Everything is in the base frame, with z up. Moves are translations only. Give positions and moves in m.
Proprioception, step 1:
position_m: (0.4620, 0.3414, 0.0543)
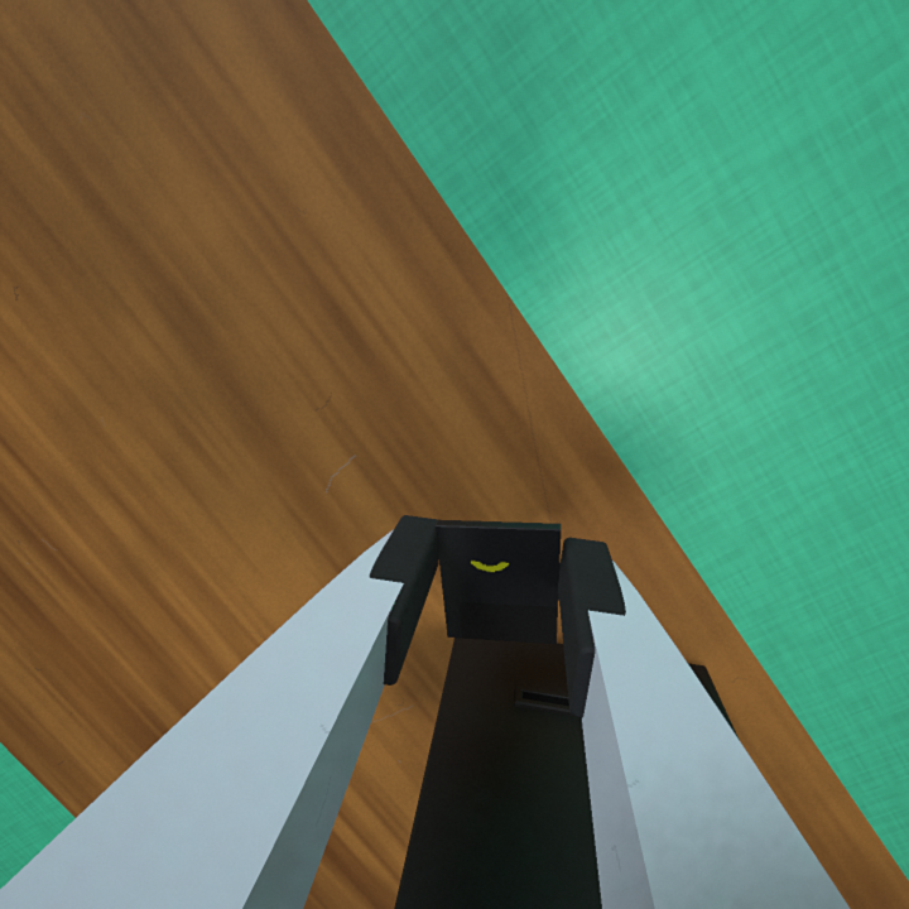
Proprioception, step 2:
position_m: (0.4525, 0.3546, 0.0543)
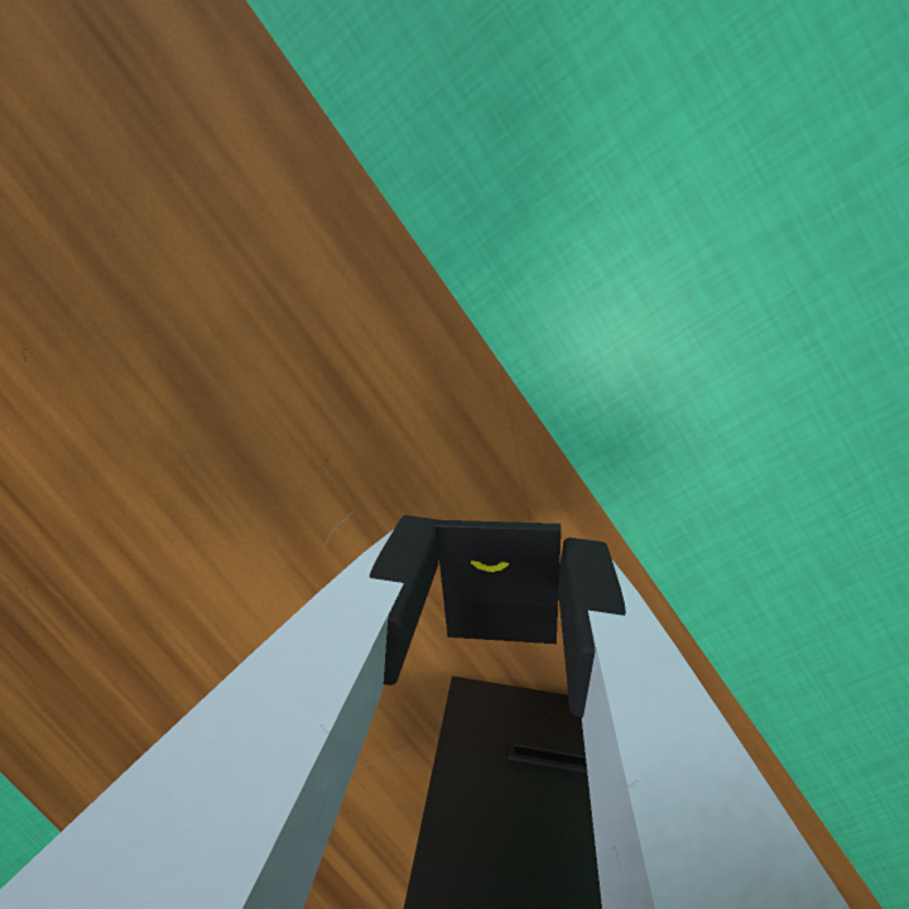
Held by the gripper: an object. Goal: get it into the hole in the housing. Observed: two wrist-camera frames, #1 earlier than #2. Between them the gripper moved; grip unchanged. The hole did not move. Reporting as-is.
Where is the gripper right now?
(0.4525, 0.3546, 0.0543)
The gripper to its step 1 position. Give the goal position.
(0.4620, 0.3414, 0.0543)
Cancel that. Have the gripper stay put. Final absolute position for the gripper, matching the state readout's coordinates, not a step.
(0.4525, 0.3546, 0.0543)
